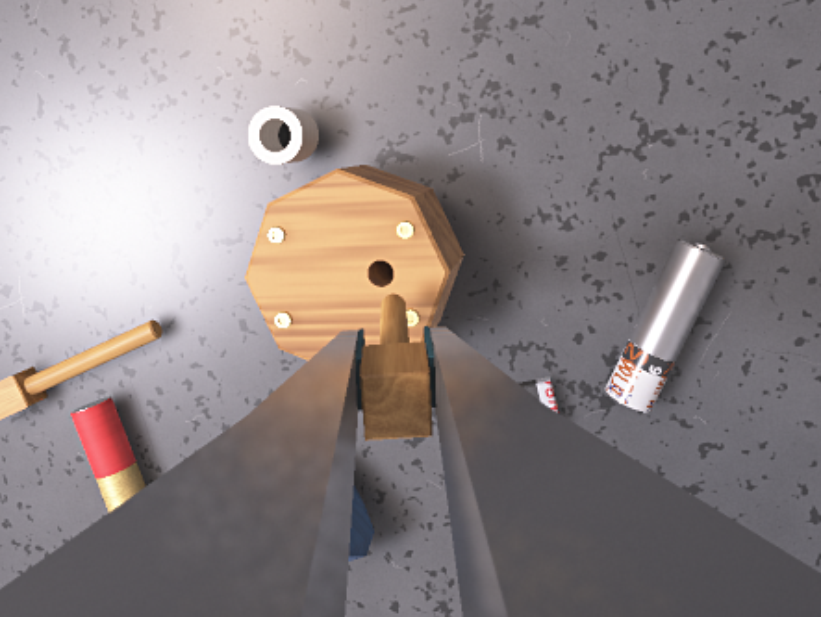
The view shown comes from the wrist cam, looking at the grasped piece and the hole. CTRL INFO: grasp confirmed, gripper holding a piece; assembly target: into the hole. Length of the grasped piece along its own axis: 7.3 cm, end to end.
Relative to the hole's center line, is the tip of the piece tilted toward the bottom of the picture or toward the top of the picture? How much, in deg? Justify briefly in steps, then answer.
Tip at [393, 305]
50 mm back along its center line: [395, 365]
If it were straight, that would be at [346, 354]
The difference has a component of 10.3 px toward the bottom of the picture
At about 4.75 px/mm, that's 10.3 / 4.75 = 2.2 mm
Its rear end leans asin(2.2 / 50) = 3° that way, so its tip points toward the top of the picture
Answer: up, 3°

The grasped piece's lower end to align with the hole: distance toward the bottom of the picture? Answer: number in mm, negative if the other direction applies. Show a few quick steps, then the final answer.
Tip at [393, 305], hole at [380, 273]
Gap along the axis ≈ 11.2 mm
Pushed straight in, it lands at [401, 297]
Its miss has a component of 23.3 px toward the bottom of the picture
Scale that way ≈ 3.56 px/mm
Offset = 23.3 / 3.56 = 6.5 mm
Answer: -6.5

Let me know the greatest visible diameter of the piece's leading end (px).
20 px

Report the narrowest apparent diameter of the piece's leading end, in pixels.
19 px

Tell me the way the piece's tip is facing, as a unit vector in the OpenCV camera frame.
[0.01, -0.18, 0.98]
